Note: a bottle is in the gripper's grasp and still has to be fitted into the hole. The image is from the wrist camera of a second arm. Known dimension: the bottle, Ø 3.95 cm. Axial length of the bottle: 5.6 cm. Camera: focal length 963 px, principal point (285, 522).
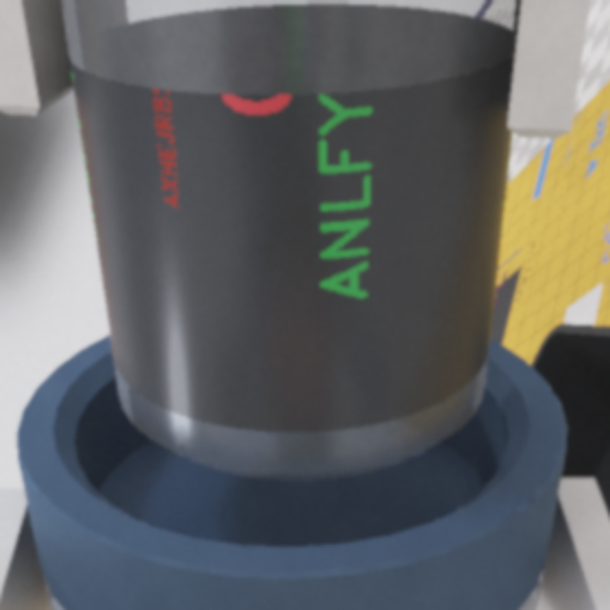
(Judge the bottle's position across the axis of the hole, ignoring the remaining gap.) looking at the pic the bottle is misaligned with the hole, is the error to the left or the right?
to the right
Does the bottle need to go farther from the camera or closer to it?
Farther from the camera, by 1.3 mm.
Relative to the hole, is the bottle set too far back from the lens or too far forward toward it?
Too far forward toward the lens, 1.3 mm.
